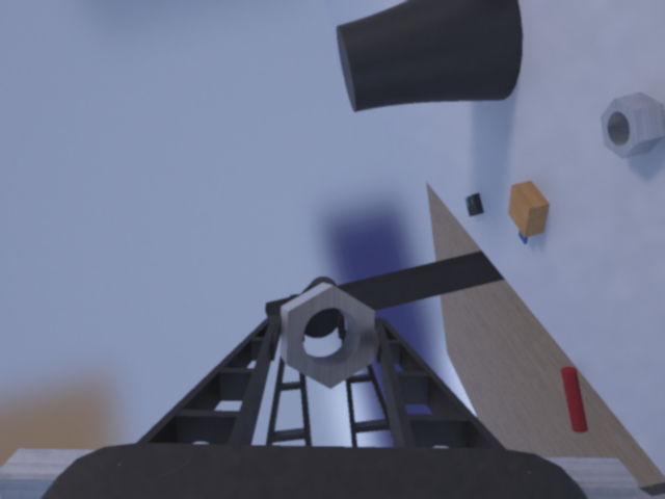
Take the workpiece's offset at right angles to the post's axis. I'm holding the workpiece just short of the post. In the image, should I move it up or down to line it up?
up
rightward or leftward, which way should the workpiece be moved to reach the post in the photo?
leftward
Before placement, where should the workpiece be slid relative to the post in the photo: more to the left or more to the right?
It should be slid more to the left.
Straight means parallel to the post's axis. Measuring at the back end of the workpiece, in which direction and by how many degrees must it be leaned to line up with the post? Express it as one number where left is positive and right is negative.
+14°
